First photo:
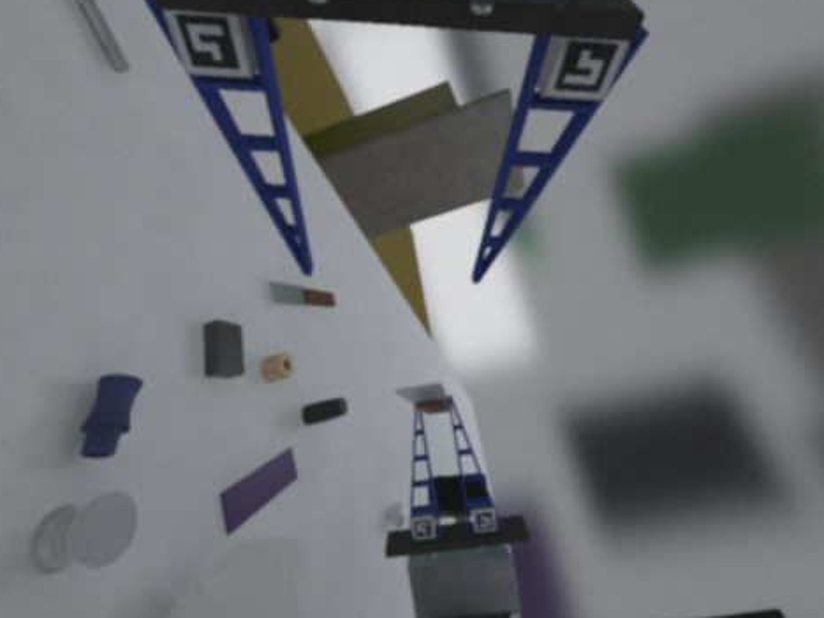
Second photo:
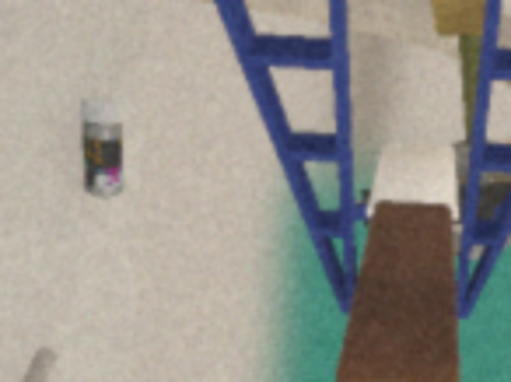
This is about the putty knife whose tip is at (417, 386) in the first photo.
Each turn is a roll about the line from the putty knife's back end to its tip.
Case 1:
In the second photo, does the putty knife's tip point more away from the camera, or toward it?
away
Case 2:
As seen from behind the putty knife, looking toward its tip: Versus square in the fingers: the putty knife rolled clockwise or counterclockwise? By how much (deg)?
0°
